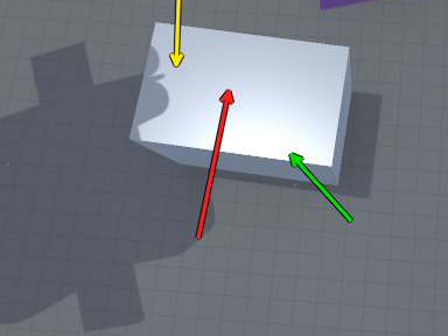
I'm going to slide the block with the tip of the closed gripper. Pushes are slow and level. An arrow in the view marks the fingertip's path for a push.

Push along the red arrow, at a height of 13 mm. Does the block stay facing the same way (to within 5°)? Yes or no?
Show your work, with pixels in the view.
The push goes from (198, 237) to (228, 91).
In the view, it goes mostly up.
The center of mass is at (255, 112). Projected to the push's height, it's at (262, 121).
The push's line passes left of the center of mass.
Pushing up, left of the center of mass, turns it clockwise.
Answer: No
